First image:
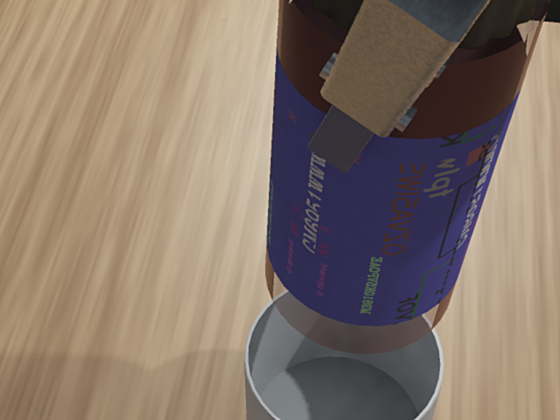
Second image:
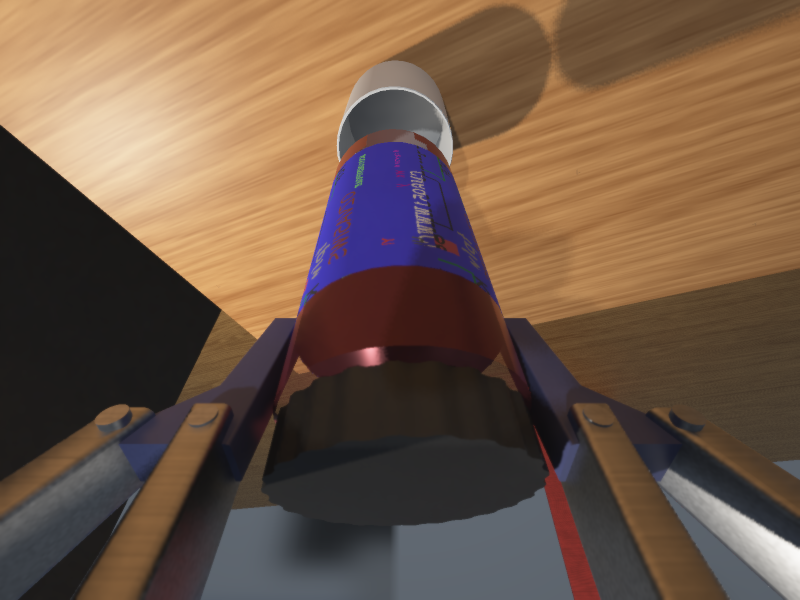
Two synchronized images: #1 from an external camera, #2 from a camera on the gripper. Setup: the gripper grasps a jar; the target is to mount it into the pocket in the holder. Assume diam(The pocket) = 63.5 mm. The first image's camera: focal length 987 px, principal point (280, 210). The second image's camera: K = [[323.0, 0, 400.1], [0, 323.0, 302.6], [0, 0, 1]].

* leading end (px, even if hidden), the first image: (358, 274)
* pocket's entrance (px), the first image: (343, 355)
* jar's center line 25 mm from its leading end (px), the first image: (367, 224)
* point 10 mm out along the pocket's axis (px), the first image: (345, 338)
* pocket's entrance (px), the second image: (395, 154)
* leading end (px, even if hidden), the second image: (393, 191)
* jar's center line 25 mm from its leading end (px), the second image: (395, 219)
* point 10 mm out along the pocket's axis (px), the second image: (394, 161)
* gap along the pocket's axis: 46 mm
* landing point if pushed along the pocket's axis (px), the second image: (395, 150)
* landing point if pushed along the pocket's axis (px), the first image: (349, 357)
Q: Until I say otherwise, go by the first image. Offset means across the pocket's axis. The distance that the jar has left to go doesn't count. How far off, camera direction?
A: 1 mm too close to the camera.
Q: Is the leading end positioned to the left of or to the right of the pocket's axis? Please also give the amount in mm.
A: 2 mm right
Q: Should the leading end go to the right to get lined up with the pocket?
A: no
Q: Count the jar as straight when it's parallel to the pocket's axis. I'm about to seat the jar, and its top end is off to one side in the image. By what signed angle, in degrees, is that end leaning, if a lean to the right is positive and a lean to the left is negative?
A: 2°
